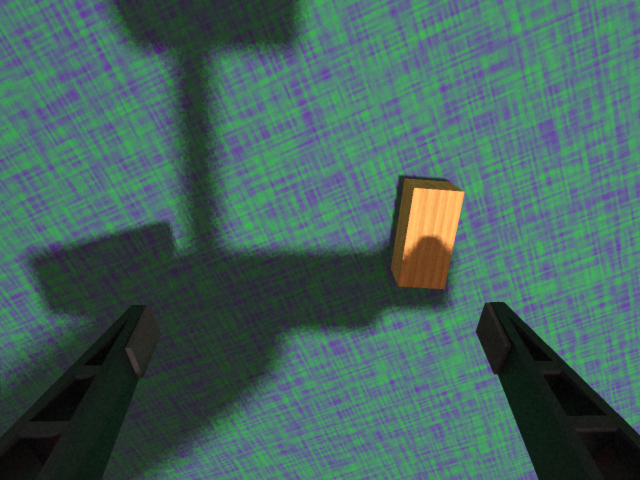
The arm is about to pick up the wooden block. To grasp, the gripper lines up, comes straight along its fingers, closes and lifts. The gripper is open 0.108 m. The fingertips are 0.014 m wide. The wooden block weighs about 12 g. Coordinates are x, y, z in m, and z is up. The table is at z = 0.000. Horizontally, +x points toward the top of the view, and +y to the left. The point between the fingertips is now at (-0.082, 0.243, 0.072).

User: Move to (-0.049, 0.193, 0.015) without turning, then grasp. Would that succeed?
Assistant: Yes.

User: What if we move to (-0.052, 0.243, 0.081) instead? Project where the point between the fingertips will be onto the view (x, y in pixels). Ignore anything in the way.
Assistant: (318, 246)

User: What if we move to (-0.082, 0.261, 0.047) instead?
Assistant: (272, 284)
